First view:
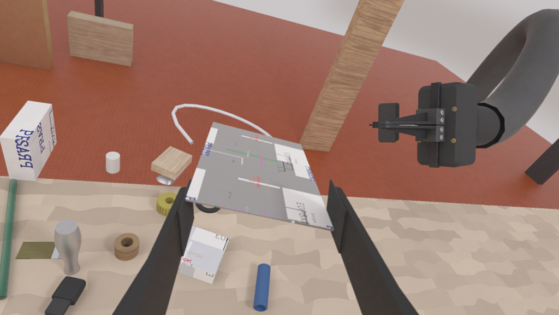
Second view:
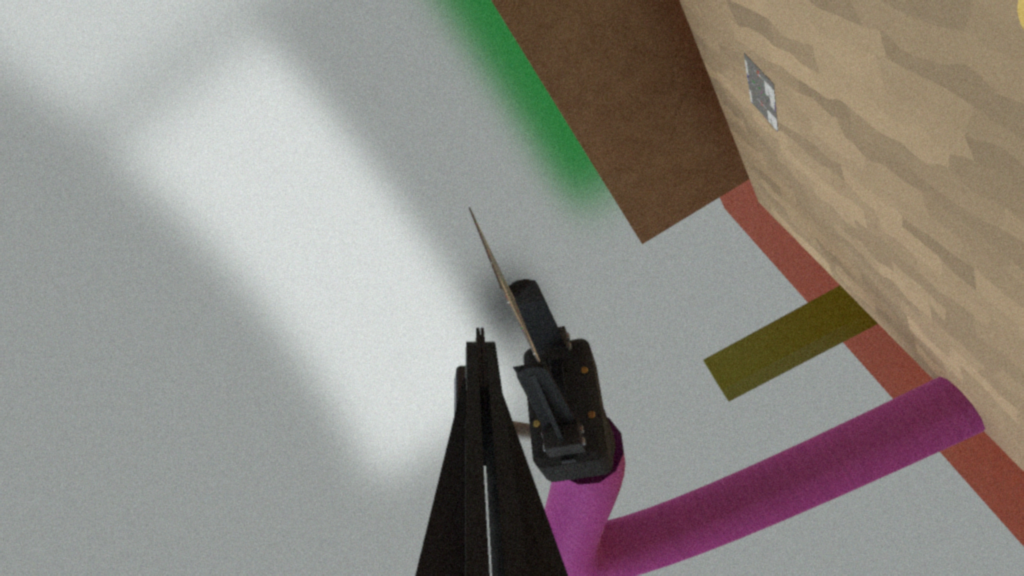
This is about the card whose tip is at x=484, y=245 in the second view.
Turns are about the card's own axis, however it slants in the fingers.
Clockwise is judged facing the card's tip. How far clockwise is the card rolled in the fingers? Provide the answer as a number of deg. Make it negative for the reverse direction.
-14.3

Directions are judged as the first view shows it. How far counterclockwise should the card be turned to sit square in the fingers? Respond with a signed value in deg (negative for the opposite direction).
14.3

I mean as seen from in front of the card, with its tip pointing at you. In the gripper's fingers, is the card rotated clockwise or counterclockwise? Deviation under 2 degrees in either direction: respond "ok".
Counterclockwise

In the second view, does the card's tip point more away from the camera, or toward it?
Toward

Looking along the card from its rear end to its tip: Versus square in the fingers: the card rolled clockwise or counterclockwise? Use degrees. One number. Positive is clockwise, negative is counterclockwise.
14.3
